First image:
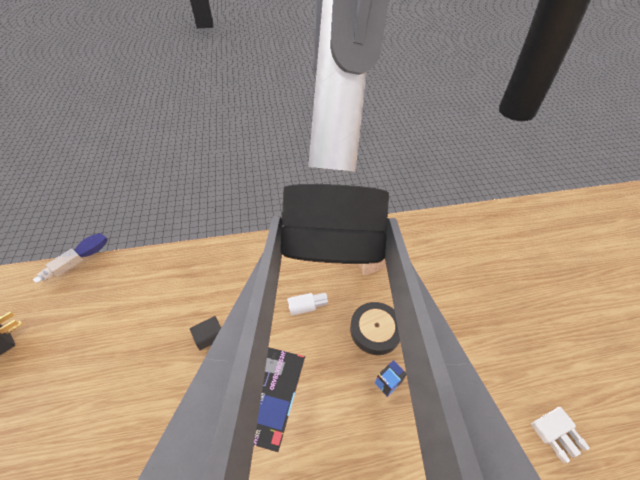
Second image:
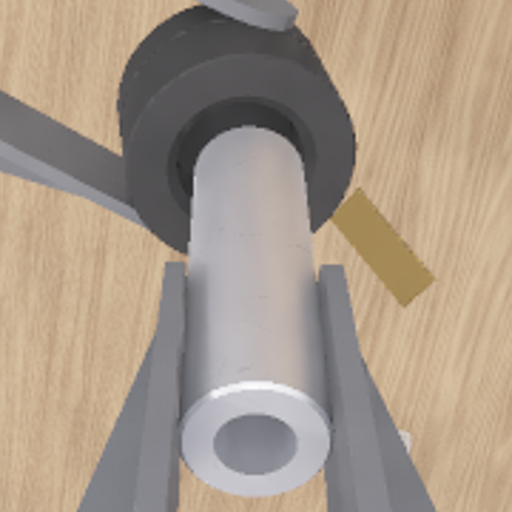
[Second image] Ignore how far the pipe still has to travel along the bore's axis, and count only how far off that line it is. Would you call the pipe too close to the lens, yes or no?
Yes
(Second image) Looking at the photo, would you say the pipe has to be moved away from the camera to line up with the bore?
Yes
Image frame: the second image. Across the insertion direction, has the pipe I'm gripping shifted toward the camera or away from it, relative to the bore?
It has shifted toward the camera.
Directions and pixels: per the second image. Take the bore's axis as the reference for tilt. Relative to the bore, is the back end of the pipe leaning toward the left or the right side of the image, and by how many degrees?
Toward the left side, 8 degrees
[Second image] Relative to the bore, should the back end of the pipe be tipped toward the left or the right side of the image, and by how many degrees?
Toward the right side, 8 degrees
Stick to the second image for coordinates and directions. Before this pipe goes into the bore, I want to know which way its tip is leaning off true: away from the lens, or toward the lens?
Away from the lens
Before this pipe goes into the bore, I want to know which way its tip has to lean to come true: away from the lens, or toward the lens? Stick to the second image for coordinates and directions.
Toward the lens
